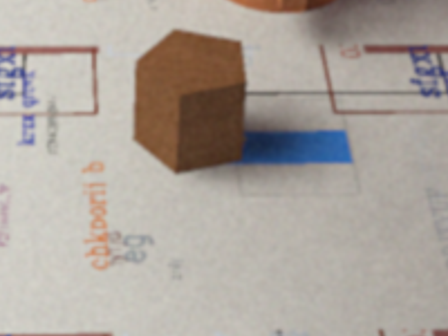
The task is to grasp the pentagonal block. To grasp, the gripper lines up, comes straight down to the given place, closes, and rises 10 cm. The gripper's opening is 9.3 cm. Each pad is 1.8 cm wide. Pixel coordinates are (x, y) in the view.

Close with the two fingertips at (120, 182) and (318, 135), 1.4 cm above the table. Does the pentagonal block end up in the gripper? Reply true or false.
false
